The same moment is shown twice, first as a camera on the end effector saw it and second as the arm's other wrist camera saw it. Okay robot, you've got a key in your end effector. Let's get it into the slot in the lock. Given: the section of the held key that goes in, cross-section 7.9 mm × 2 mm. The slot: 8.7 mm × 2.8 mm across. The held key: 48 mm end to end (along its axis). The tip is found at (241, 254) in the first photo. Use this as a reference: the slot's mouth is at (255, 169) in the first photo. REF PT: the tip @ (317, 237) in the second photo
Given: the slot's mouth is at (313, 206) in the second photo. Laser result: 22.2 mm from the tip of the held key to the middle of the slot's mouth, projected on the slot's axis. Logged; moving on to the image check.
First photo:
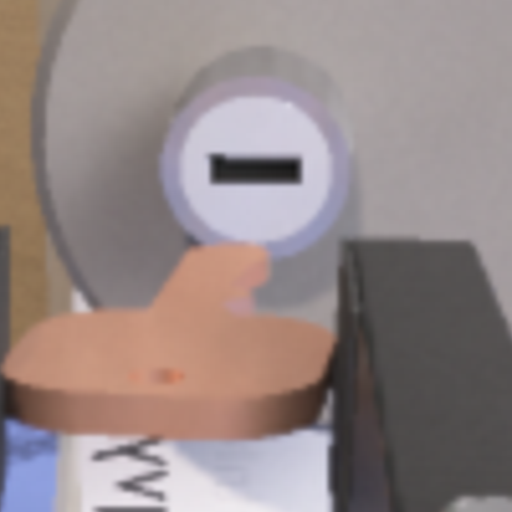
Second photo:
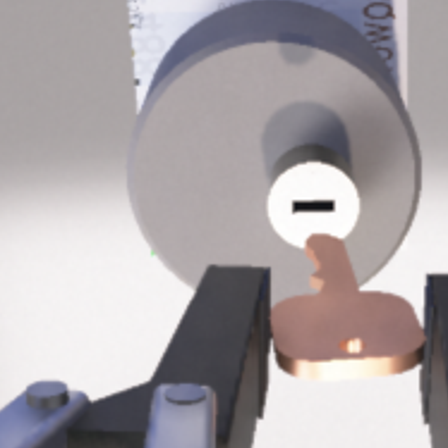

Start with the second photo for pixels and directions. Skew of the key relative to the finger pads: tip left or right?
left

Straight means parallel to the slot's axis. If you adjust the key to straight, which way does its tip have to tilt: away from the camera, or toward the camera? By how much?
Away from the camera, 4 degrees

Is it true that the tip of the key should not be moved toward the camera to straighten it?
Yes

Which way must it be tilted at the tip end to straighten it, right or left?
right

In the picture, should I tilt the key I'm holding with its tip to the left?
No

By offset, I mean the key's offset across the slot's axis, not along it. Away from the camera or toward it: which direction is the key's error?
Toward the camera.

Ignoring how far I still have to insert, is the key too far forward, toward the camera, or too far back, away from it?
It's too far forward.
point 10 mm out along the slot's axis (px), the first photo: (249, 198)
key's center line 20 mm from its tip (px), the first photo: (206, 313)
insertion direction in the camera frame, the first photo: [0.05, -0.32, 0.95]
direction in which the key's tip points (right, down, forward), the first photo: [0.13, -0.26, 0.96]
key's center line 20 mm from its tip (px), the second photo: (332, 285)
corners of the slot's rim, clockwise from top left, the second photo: (290, 200), (335, 198), (336, 212), (291, 213)
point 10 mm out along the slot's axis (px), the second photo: (315, 223)
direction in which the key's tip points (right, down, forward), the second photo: [-0.16, -0.46, 0.87]
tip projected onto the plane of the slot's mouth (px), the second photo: (313, 198)
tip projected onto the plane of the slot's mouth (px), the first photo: (255, 186)
